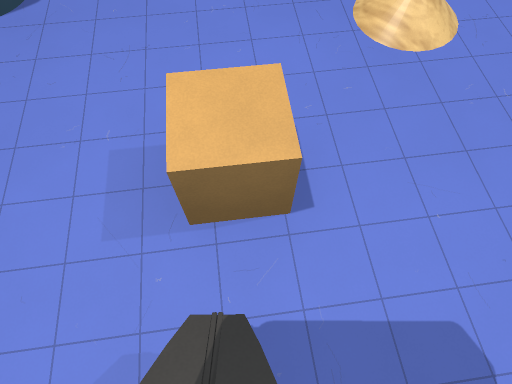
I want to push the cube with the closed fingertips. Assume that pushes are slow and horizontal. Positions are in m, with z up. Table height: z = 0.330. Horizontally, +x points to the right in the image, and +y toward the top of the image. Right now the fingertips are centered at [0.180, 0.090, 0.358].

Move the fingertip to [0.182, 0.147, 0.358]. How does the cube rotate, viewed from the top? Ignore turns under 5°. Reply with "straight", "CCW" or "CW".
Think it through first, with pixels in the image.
The push goes from [219, 332] to [233, 162].
In the image, it goes mostly up.
The center of mass is at [232, 148]. Projected to the push's height, it's at [231, 137].
The push's line passes through the center of mass.
Pushing up, through the center of mass, slides it with almost no turn.
Answer: straight
